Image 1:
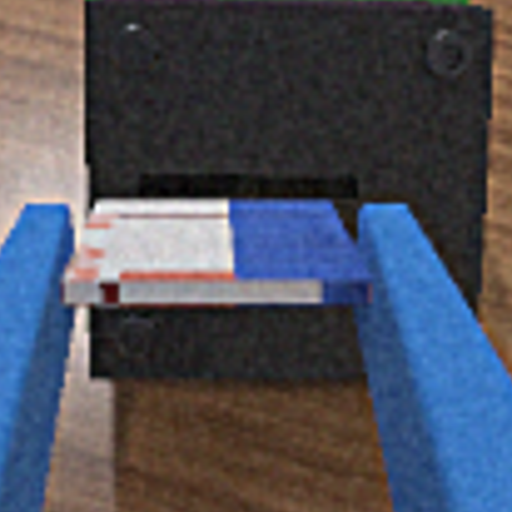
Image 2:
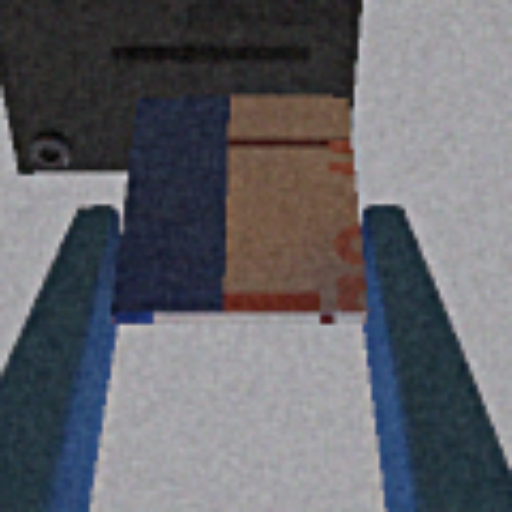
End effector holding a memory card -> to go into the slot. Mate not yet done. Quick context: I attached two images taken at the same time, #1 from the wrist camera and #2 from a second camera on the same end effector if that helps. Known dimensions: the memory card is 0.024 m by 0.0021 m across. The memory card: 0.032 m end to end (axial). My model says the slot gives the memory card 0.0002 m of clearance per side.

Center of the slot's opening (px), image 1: (249, 186)
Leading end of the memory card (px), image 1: (213, 210)
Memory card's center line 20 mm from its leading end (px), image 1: (215, 256)
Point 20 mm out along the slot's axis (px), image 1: (256, 223)
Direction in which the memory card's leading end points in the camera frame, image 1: [0.00, -0.24, 0.97]
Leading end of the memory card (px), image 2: (242, 102)
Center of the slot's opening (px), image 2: (210, 53)
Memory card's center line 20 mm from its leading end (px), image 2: (240, 227)
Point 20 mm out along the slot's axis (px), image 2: (204, 162)
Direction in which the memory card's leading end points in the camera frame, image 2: [0.00, -0.76, 0.64]
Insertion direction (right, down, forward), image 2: [0.00, -0.76, 0.64]
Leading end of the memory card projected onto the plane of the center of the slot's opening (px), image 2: (243, 49)
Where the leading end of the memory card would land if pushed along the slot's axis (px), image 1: (212, 192)

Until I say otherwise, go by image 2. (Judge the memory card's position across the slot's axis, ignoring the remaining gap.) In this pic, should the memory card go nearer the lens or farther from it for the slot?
Farther

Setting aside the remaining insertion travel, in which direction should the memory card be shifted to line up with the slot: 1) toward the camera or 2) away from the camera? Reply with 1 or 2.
2

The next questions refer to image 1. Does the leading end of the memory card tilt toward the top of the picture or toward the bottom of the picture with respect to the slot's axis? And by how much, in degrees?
0°
